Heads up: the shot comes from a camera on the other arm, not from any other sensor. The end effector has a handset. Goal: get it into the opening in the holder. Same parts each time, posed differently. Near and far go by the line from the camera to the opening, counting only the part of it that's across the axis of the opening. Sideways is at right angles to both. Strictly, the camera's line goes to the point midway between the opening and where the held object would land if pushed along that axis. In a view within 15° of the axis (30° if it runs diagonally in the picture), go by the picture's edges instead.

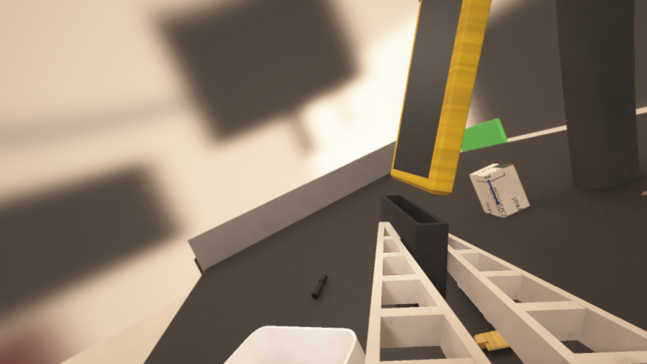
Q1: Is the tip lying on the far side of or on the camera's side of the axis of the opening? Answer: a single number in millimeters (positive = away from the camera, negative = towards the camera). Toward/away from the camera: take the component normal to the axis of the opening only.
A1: -7.3

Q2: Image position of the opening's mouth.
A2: [406, 206]

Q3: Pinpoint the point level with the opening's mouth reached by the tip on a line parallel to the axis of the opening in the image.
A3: [413, 210]

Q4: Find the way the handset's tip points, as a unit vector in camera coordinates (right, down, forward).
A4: [-0.13, 0.98, 0.13]

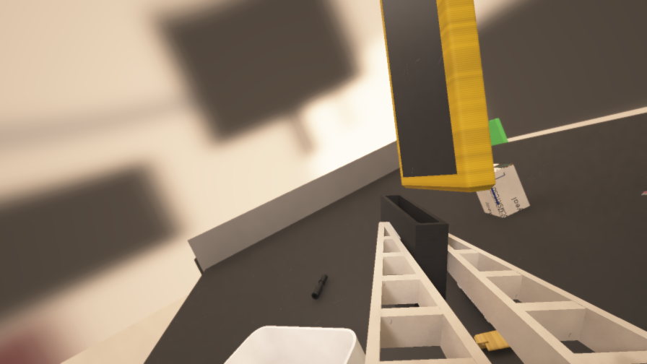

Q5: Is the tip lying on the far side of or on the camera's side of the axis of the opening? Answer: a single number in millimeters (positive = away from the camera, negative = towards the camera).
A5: -29.2

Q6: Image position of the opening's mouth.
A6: [406, 206]

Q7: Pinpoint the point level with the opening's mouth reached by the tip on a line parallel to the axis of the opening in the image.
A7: [434, 227]

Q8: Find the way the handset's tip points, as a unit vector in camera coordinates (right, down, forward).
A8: [0.12, 0.99, 0.00]
